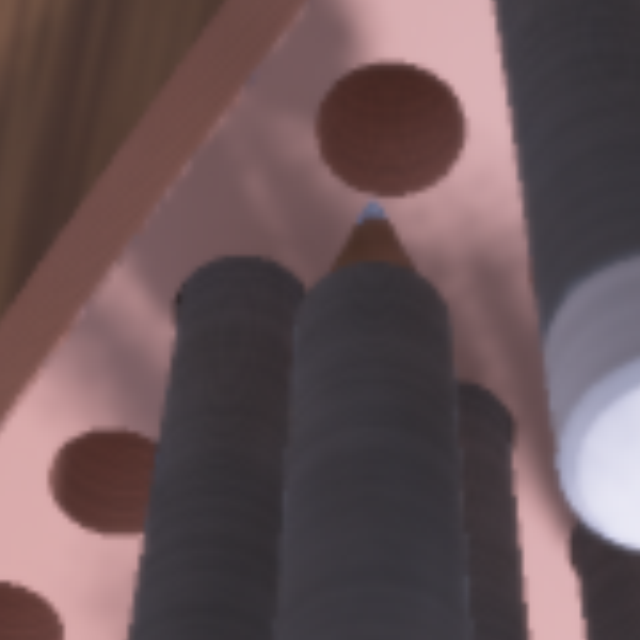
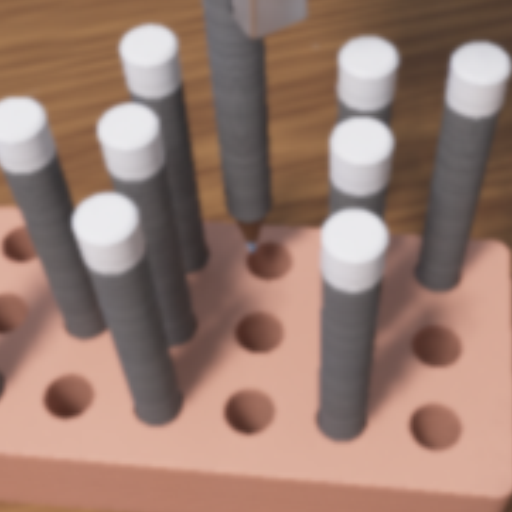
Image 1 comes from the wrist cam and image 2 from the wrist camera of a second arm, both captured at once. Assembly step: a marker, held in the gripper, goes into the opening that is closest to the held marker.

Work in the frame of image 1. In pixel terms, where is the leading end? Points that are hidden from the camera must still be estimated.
(373, 206)
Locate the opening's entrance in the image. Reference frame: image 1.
(390, 130)
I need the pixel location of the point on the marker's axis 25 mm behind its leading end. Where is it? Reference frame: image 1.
(373, 344)
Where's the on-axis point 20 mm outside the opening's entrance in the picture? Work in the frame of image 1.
(392, 227)
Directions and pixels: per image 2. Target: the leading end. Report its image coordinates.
(252, 249)
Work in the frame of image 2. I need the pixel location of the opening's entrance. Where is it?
(269, 261)
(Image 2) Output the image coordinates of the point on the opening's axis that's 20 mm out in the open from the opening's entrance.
(267, 221)
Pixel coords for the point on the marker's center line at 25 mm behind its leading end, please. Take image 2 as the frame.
(248, 197)
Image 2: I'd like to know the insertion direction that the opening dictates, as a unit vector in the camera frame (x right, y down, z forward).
[0.03, 0.53, 0.85]
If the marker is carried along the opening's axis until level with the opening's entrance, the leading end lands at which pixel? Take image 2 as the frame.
(253, 263)
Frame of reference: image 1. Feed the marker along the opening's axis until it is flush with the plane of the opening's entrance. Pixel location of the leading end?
(373, 172)
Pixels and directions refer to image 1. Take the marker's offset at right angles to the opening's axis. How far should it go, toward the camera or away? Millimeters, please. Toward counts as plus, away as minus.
+5 mm
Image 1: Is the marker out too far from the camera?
Yes
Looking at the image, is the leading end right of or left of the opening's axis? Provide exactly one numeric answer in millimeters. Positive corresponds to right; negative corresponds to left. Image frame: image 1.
-2
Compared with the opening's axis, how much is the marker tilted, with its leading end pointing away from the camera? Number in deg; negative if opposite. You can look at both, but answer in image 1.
0
